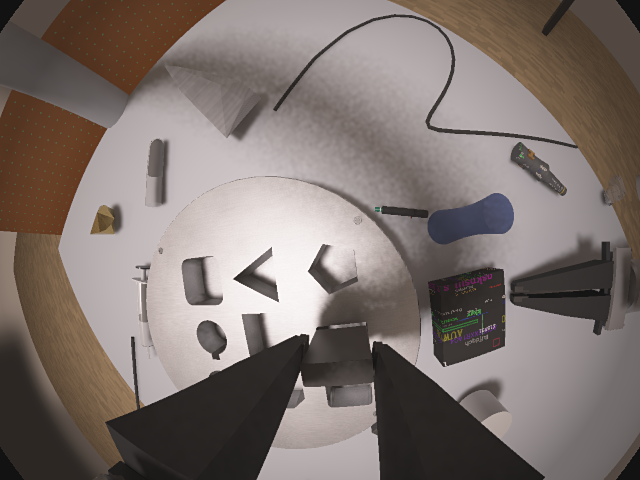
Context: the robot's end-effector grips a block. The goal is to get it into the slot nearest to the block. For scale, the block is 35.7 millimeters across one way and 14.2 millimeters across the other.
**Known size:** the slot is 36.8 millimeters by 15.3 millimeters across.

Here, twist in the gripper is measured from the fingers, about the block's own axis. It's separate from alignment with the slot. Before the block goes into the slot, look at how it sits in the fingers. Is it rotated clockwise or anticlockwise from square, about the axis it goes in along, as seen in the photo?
It's rotated anticlockwise from square.
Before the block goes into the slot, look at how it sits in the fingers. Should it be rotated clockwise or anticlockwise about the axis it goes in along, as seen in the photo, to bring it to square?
It should be rotated clockwise.
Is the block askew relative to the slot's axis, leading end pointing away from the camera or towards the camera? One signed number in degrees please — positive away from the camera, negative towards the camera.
0
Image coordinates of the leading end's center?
[341, 337]
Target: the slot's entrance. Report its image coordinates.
[342, 334]
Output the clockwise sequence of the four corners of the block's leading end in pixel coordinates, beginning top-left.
[315, 330], [366, 324], [368, 343], [317, 348]
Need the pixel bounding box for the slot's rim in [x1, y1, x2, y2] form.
[315, 321, 368, 346]
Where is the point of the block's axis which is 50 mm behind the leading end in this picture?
[337, 372]
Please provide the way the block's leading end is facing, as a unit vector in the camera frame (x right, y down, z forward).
[0.13, 0.03, 0.99]
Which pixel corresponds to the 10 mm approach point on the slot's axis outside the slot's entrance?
[341, 339]
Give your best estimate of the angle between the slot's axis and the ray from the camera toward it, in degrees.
21°
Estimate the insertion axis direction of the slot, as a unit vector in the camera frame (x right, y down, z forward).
[0.13, 0.04, 0.99]
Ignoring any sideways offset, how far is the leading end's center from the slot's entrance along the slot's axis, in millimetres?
5.5 mm
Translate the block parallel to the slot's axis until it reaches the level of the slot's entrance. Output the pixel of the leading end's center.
[342, 334]
